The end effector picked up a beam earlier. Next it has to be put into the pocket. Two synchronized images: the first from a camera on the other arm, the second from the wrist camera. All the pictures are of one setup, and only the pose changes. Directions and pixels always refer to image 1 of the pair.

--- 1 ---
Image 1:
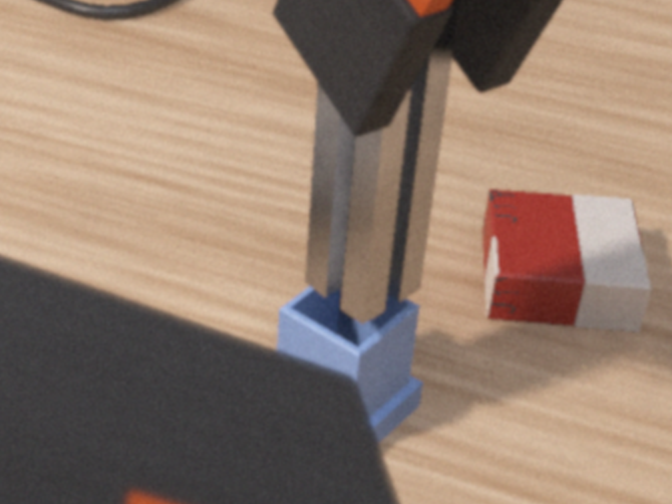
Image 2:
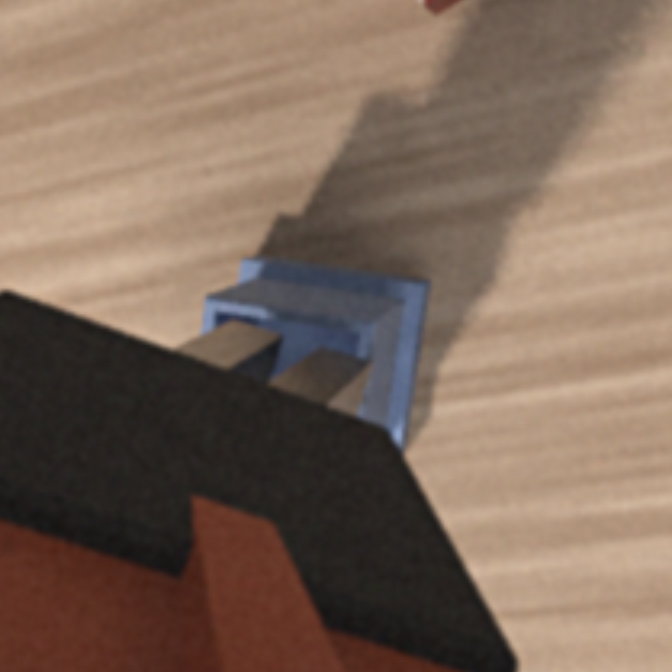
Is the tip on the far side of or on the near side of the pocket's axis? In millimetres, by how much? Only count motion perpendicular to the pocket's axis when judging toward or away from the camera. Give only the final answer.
Near side, 1.3 mm
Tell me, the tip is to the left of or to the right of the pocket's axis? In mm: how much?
Right, 1.9 mm
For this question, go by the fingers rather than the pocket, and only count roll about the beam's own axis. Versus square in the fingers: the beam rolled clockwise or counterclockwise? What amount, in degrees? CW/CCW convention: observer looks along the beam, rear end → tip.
Counterclockwise, 9 degrees
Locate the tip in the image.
(362, 285)
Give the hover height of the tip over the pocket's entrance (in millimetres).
6.4 mm

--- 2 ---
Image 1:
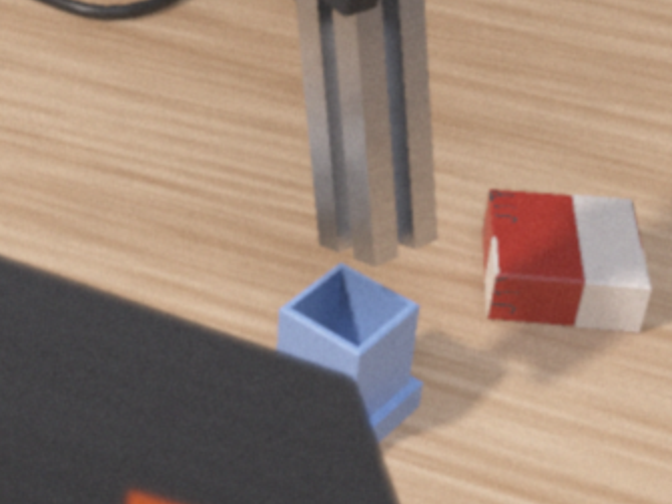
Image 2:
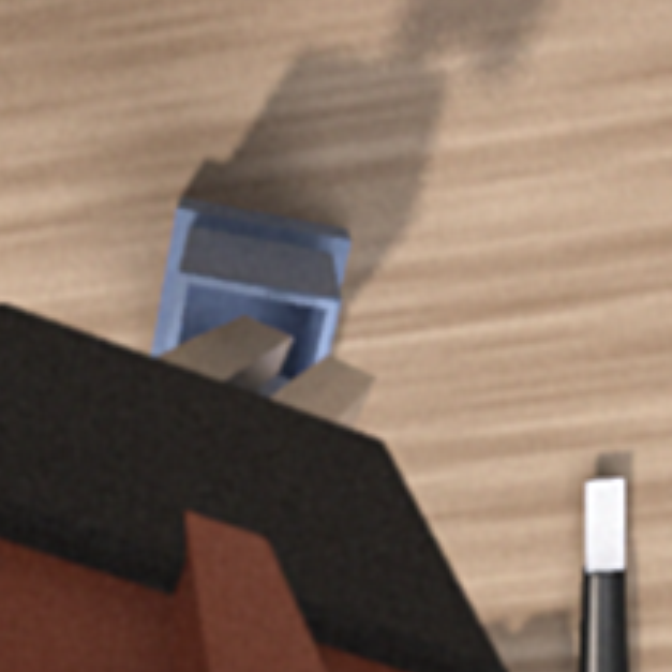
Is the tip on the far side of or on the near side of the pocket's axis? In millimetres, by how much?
Near side, 1.1 mm
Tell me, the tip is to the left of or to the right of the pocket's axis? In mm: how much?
Right, 3.9 mm
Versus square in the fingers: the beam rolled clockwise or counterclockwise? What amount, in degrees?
0 degrees
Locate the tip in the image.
(377, 242)
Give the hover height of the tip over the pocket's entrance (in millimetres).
16.7 mm

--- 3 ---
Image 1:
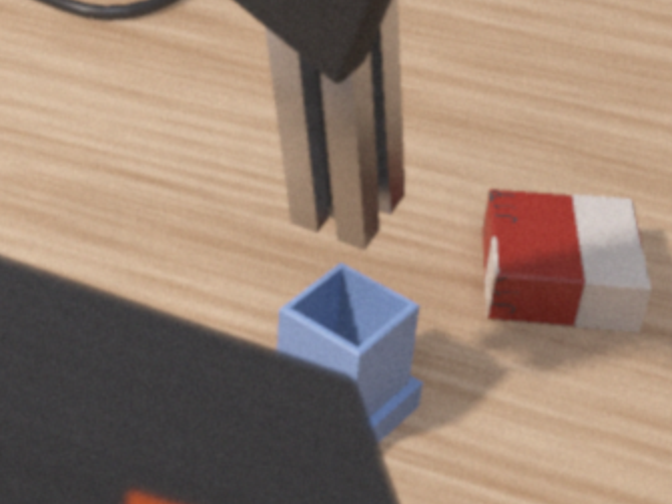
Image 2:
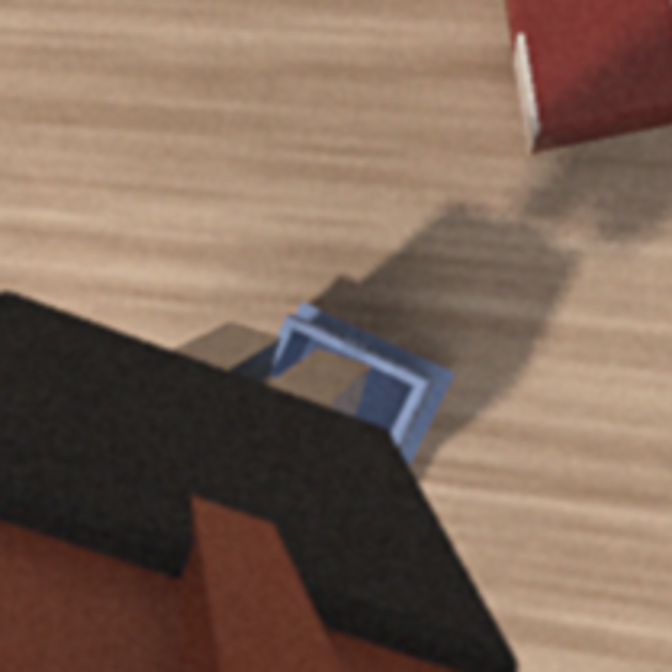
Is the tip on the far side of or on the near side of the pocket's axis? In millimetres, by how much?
Far side, 1.5 mm
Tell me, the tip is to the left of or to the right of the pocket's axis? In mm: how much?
Left, 1.9 mm
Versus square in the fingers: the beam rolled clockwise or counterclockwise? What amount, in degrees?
Counterclockwise, 8 degrees
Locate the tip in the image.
(348, 209)
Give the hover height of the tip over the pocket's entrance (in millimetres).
21.6 mm

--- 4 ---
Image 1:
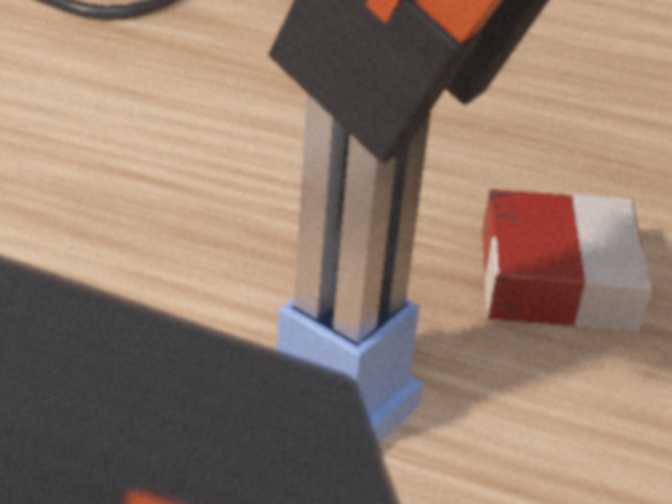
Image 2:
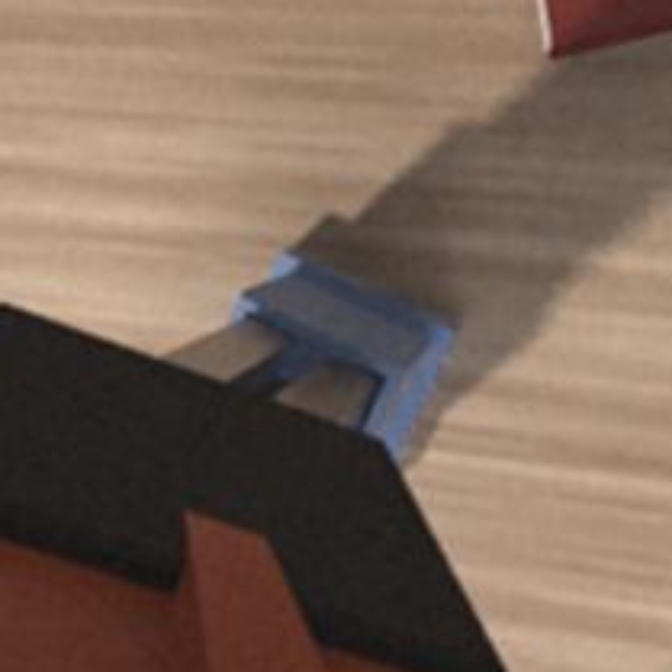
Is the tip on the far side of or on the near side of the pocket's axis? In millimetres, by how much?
Far side, 0.1 mm
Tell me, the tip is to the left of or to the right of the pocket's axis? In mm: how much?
0.0 mm
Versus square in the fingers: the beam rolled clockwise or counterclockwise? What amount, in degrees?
0 degrees
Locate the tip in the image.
(350, 303)
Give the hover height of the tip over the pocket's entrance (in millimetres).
0.5 mm

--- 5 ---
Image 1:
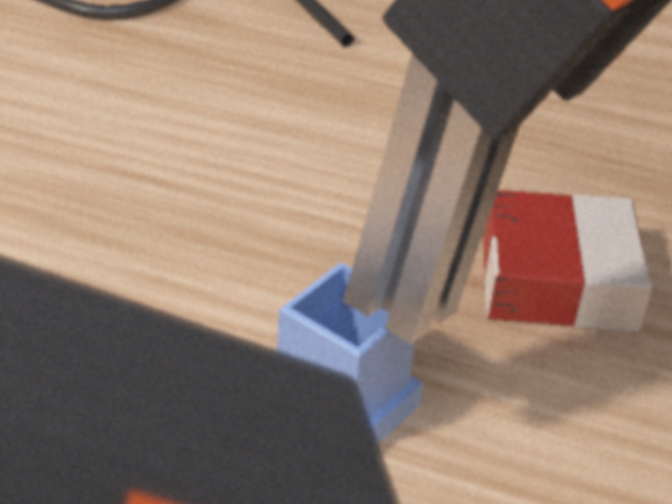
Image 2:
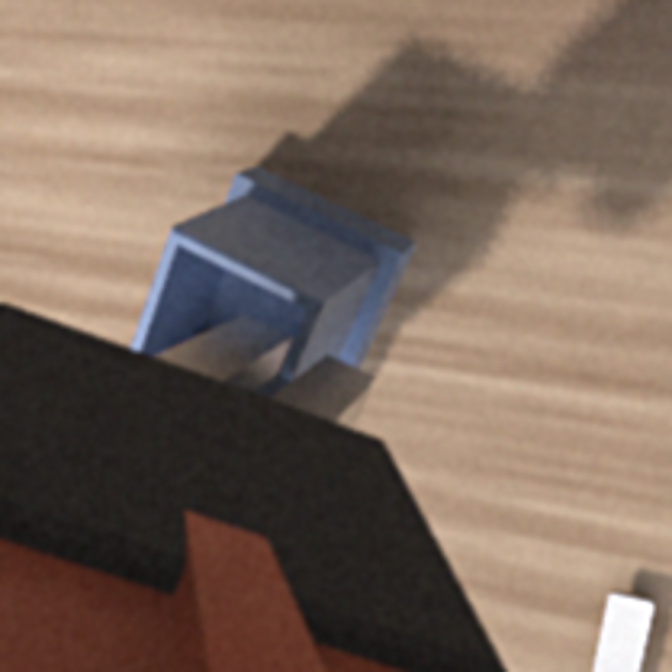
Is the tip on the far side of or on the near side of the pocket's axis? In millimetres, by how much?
Near side, 6.5 mm
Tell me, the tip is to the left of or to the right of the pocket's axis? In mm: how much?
Right, 9.1 mm
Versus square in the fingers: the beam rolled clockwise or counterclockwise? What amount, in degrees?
0 degrees
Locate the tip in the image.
(399, 307)
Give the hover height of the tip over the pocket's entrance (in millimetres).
6.9 mm

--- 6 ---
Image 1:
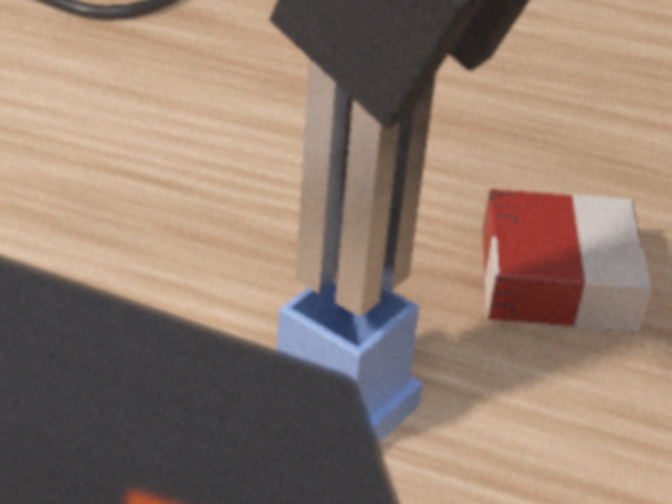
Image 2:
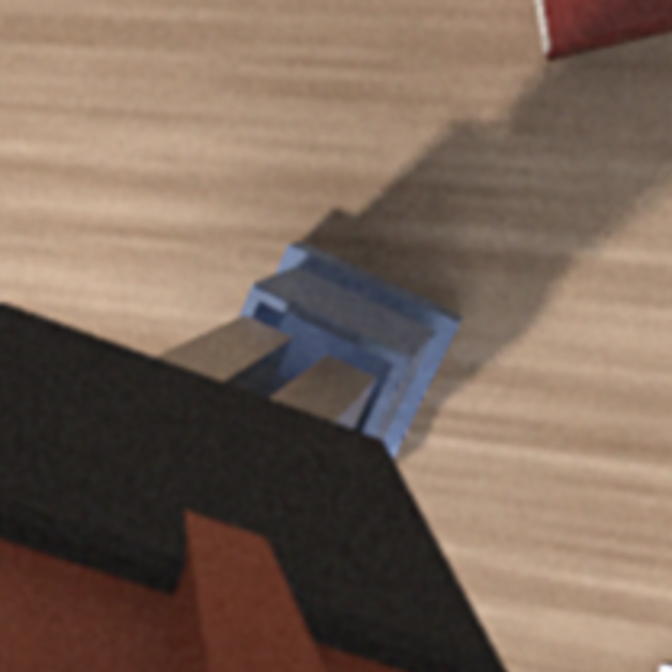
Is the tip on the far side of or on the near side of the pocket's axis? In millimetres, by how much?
0.0 mm
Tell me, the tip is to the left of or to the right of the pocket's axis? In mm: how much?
0.0 mm
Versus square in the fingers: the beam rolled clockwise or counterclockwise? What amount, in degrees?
0 degrees
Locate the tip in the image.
(352, 278)
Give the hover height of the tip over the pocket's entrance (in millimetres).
6.9 mm
